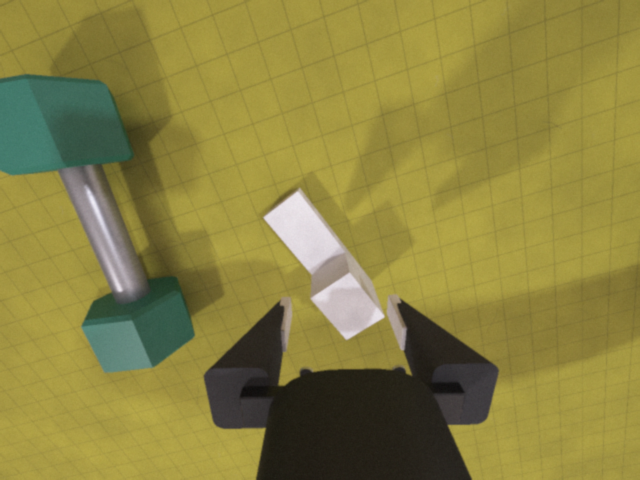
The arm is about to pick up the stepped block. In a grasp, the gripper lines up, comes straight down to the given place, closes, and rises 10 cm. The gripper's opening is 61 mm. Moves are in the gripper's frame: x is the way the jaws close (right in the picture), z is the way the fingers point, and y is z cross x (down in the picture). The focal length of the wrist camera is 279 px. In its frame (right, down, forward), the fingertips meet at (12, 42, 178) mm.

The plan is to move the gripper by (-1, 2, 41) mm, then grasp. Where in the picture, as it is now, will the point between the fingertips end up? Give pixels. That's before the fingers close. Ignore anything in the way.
(334, 278)

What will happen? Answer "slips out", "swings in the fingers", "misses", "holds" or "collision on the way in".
holds
